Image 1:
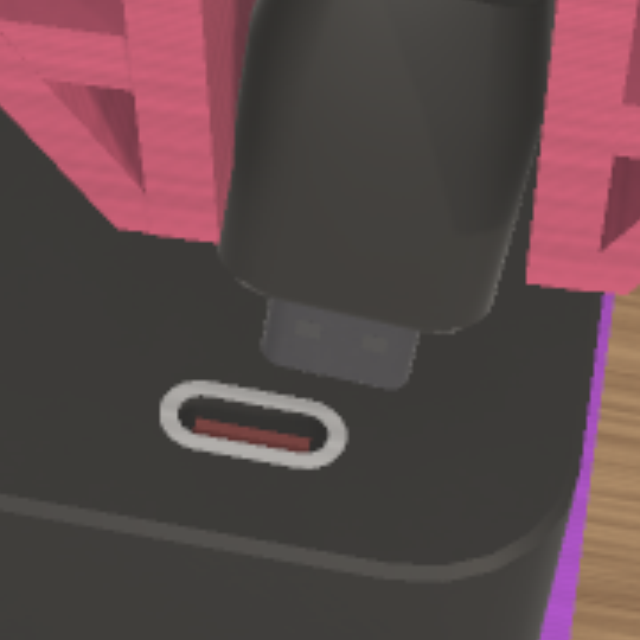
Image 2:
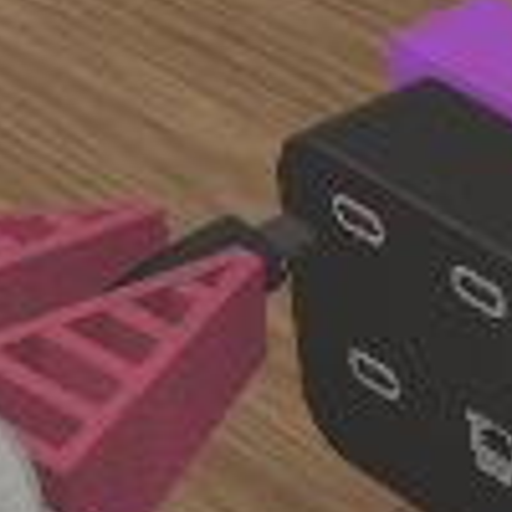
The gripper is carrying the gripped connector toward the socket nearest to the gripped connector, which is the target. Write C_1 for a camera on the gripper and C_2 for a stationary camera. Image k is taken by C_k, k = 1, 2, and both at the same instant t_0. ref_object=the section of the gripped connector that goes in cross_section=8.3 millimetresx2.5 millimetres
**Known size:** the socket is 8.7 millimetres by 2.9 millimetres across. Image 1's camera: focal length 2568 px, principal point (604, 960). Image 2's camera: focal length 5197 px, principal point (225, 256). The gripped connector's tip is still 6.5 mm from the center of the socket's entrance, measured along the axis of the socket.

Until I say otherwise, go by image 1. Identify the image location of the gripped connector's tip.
(334, 364)
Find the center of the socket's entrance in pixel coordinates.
(253, 424)
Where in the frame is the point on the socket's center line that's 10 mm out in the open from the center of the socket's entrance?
(260, 307)
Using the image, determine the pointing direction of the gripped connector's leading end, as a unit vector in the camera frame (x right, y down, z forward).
[-0.24, 0.53, 0.81]
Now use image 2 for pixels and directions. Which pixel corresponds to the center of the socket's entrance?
(358, 219)
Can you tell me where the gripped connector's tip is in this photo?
(300, 226)
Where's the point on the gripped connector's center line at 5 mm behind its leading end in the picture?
(269, 242)
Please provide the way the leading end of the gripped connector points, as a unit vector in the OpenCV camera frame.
[0.83, -0.44, 0.35]
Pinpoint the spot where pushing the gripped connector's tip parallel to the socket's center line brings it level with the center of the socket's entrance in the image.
(339, 208)
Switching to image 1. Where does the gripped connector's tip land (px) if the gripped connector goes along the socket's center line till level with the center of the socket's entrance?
(327, 438)
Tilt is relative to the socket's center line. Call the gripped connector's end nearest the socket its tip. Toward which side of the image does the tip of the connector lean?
Left
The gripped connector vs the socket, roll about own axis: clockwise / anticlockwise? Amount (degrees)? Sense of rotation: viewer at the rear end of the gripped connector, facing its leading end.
2 degrees anticlockwise
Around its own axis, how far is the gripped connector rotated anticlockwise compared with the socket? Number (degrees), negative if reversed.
2
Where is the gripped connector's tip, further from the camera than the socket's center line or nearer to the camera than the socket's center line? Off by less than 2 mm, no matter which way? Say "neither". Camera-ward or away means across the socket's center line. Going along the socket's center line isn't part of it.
neither
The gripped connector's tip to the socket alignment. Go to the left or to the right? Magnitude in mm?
4.3 mm left
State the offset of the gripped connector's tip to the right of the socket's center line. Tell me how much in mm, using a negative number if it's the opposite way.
4.3
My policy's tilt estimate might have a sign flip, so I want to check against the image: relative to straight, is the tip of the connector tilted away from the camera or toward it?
The tip is tilted toward the camera.
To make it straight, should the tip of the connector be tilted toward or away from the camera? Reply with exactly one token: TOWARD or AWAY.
AWAY
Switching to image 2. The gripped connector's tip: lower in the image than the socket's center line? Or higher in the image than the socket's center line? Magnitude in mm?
2.5 mm higher
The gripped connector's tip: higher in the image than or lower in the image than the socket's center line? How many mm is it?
2.5 mm higher
